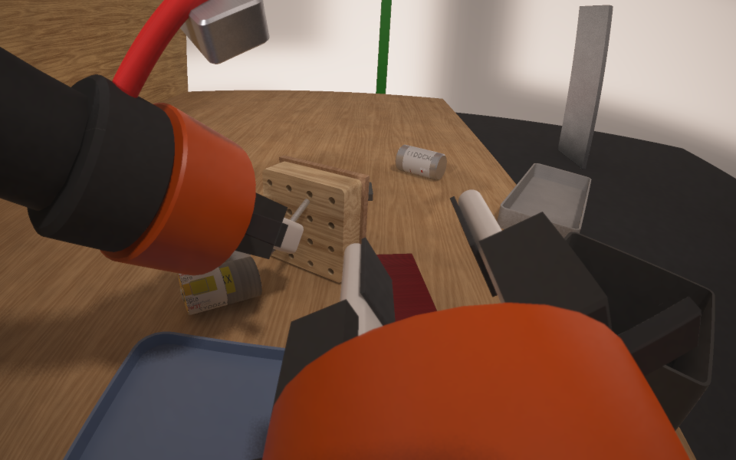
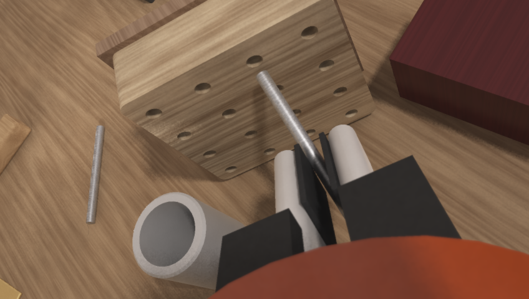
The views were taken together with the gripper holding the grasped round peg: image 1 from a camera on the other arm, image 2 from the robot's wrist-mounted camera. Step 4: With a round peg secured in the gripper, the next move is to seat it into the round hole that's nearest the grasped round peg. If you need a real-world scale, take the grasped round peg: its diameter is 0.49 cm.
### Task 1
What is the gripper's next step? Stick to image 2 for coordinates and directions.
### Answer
Swing the round peg's rear end 12 degrees left and 14 degrees toward the camera, pivoting on its tip. Move the round peg 0.8 mm left and 5.1 mm toward the camera. Then guide it straight in.
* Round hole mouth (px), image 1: (309, 194)
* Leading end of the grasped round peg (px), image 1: (307, 201)
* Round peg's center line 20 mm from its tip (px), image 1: (295, 216)
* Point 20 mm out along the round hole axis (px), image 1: (293, 202)
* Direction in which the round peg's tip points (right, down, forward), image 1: [0.35, -0.65, 0.68]
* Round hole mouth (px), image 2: (254, 61)
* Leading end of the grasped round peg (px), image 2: (261, 74)
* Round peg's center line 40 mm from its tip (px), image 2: (320, 166)
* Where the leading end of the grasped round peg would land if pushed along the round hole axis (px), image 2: (259, 69)
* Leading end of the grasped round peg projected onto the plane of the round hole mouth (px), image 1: (309, 200)
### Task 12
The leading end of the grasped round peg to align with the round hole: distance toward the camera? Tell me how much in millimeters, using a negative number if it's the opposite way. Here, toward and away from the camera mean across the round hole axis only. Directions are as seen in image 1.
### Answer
3.2
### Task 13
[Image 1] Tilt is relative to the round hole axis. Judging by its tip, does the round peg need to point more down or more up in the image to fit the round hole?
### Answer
down
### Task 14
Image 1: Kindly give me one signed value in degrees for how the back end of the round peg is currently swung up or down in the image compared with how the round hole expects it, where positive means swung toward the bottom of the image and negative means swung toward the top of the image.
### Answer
+19°
